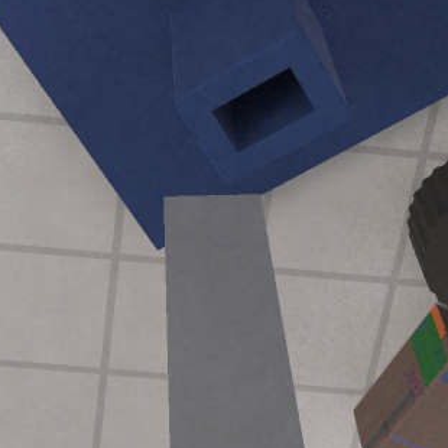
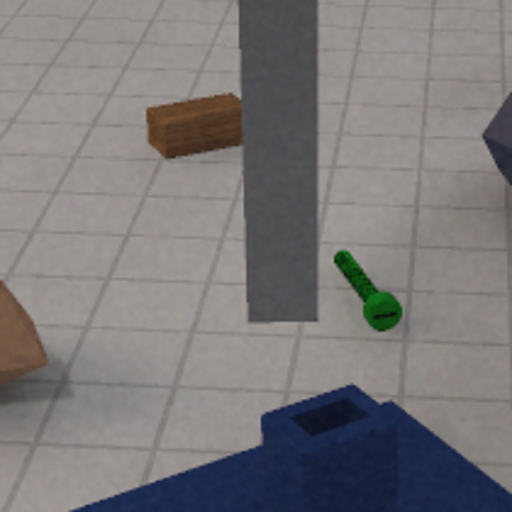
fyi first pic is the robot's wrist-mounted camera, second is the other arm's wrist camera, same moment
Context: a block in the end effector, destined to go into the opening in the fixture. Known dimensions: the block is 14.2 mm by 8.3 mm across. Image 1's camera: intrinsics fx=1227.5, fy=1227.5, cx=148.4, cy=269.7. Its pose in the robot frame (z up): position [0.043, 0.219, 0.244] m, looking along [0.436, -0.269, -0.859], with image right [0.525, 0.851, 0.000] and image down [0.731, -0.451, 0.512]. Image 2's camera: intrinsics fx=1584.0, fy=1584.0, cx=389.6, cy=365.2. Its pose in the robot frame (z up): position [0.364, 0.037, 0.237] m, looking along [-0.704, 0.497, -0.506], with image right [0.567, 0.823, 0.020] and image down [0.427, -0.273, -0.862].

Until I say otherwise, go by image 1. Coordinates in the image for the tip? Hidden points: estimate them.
(212, 219)
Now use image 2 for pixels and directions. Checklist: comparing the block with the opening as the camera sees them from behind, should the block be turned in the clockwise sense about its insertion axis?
No
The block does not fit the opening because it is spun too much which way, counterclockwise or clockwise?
clockwise
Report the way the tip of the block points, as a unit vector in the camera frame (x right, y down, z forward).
[-0.02, 0.87, 0.50]
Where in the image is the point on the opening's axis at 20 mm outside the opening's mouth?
(330, 335)
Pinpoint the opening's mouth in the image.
(329, 416)
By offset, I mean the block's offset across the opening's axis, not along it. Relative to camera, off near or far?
Near
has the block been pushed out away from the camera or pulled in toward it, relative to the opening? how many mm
pulled in toward the camera, 5.3 mm
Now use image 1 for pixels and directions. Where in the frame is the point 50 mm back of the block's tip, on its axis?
(231, 427)
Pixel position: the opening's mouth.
(263, 110)
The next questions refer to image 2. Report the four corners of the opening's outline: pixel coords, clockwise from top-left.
(289, 417), (347, 397), (370, 416), (311, 436)
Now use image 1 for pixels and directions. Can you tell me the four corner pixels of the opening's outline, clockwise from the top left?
(211, 111), (289, 67), (315, 110), (237, 153)
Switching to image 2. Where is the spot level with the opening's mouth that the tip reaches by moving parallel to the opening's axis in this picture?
(284, 430)
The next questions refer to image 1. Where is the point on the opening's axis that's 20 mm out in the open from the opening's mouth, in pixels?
(273, 163)
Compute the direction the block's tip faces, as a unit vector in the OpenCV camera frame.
[0.00, -0.51, 0.86]
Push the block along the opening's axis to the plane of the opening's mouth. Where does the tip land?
(204, 139)
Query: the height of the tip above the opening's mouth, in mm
28.2 mm
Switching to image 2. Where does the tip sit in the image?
(282, 312)
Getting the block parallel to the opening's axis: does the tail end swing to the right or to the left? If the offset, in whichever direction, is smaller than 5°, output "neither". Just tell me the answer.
neither
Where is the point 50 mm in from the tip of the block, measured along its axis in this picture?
(278, 75)
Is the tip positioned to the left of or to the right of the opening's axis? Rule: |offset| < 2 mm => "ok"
left
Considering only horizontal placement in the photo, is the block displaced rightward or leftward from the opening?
It's displaced leftward.
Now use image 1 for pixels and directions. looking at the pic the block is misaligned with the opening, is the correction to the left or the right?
to the right
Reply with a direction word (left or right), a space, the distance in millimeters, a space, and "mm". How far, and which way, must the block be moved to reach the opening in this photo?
right 10.3 mm
